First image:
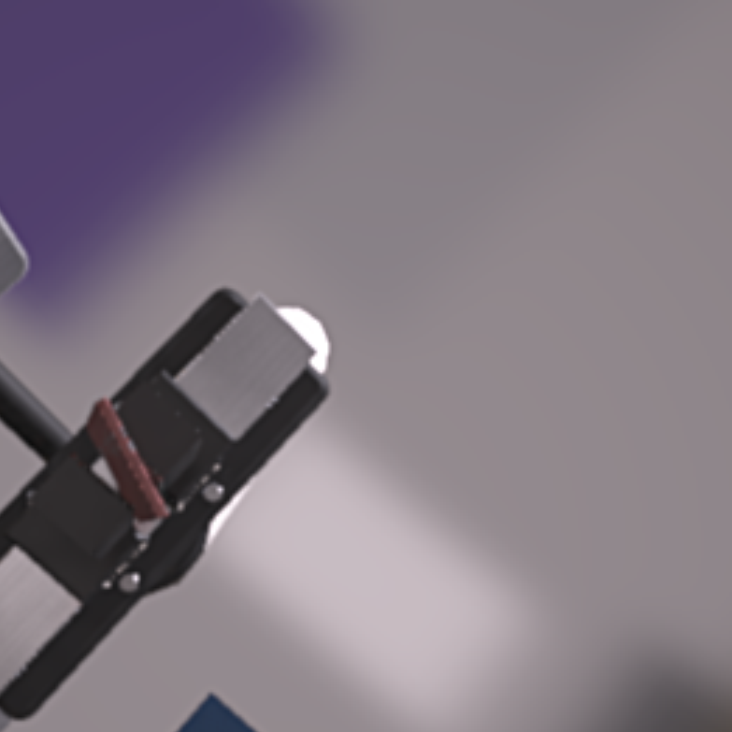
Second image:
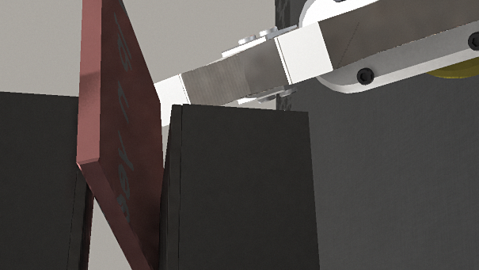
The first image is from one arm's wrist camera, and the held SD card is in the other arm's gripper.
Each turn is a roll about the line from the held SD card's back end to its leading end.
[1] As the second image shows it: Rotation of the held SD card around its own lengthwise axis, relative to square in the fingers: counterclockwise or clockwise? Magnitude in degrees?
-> Counterclockwise, 19°

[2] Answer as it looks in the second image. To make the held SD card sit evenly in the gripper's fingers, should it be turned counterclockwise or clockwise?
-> Clockwise
